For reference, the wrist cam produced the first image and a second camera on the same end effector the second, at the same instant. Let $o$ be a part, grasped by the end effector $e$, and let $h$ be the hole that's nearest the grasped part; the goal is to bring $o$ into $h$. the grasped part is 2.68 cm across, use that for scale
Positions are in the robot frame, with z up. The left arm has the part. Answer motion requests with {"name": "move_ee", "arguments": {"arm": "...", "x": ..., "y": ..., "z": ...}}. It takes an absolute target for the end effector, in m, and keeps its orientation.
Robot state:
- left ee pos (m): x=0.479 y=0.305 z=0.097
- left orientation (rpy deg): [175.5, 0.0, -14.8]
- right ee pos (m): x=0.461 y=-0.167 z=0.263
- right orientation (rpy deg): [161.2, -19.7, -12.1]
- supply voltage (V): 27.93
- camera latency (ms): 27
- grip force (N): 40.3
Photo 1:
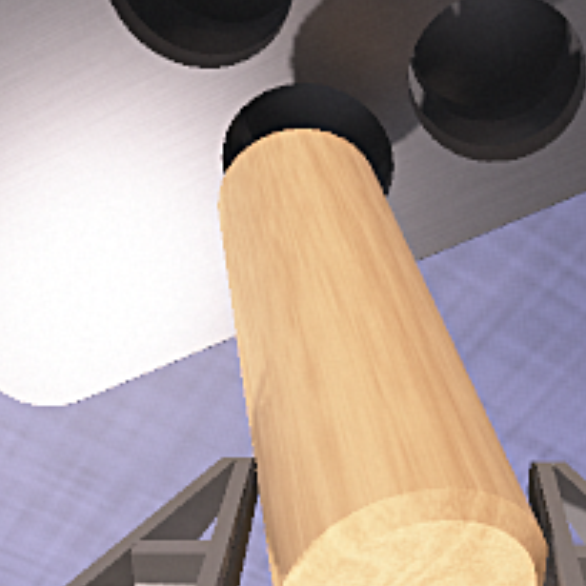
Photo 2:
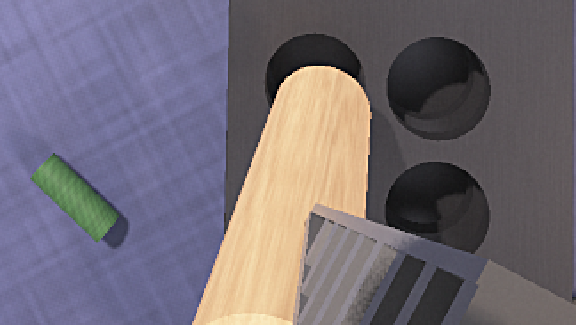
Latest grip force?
40.3 N
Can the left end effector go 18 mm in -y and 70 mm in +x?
{"name": "move_ee", "arguments": {"arm": "left", "x": 0.549, "y": 0.287, "z": 0.097}}
